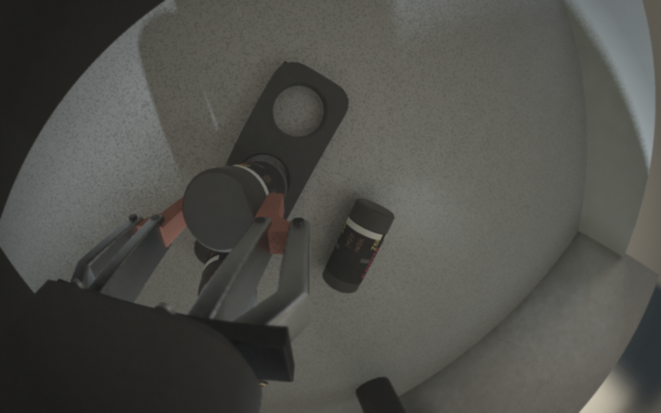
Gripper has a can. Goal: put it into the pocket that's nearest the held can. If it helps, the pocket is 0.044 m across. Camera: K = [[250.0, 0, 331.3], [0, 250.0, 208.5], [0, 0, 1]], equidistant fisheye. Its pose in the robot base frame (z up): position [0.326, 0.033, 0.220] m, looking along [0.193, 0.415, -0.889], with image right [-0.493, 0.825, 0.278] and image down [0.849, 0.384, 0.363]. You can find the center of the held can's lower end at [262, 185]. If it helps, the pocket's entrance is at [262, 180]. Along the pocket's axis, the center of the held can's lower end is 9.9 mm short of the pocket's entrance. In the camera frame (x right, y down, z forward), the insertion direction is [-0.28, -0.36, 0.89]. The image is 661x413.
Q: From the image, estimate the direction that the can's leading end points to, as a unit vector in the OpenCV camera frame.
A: [-0.02, -0.23, 0.97]
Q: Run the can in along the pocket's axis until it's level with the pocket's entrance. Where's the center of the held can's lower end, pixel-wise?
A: [262, 182]
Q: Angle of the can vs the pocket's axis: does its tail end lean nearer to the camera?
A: yes
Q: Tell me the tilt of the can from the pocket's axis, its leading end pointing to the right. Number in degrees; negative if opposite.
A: 15
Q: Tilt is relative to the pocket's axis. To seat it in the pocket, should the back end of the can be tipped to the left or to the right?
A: right
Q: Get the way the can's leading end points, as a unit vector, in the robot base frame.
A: [0.01, 0.30, -0.95]
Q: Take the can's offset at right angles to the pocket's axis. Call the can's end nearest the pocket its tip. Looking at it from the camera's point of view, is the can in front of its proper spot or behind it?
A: behind
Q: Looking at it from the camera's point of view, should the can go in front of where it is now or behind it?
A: front
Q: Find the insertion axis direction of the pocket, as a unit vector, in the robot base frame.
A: [0.00, 0.00, -1.00]
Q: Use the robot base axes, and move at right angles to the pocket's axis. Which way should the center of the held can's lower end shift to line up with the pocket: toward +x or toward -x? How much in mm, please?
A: 1.4 mm -x
